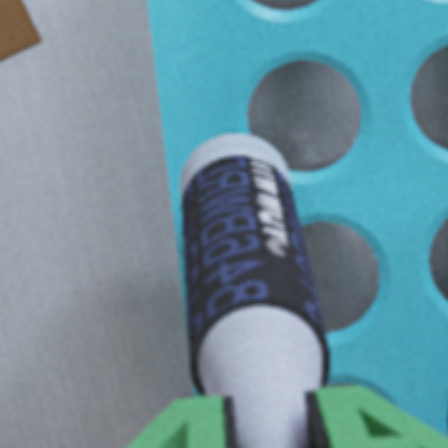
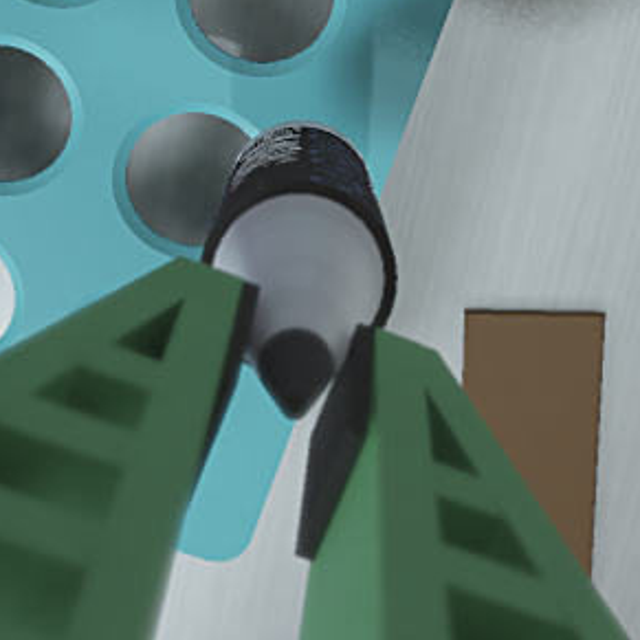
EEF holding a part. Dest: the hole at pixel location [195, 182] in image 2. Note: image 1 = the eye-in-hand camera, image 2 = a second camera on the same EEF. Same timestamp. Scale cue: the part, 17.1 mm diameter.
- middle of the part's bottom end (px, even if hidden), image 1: [234, 183]
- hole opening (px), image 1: [304, 117]
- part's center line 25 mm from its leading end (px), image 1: [244, 255]
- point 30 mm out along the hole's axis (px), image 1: [321, 151]
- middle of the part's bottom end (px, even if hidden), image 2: [300, 188]
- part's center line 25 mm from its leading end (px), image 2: [299, 223]
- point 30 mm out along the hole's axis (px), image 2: [156, 274]
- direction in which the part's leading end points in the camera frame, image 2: [-0.06, -0.03, 1.00]
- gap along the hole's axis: 9.8 mm
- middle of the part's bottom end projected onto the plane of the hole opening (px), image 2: [305, 163]
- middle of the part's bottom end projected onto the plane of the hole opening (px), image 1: [232, 171]

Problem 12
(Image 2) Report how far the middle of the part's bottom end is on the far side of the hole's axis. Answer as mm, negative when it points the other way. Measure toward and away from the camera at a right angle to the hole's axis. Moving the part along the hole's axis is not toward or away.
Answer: -7.0

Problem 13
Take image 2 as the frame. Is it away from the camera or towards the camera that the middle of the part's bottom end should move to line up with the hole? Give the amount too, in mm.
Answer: 7.0 mm away

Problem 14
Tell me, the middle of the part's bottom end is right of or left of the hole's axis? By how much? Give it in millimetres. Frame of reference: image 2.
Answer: 12.7 mm right

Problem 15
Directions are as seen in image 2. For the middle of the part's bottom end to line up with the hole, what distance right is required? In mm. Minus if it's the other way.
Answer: -12.7

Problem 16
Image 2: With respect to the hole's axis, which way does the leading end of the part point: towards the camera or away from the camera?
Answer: away

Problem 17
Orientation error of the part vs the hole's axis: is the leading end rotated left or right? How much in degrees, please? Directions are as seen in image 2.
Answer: 0.3 degrees left

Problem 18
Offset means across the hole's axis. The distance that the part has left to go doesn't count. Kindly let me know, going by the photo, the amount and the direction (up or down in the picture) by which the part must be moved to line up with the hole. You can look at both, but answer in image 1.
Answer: Up, 8.7 mm

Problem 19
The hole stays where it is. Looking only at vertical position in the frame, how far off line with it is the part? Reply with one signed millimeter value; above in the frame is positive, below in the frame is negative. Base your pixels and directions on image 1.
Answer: -8.7 mm

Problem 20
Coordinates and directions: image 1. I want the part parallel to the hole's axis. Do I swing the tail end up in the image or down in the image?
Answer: up
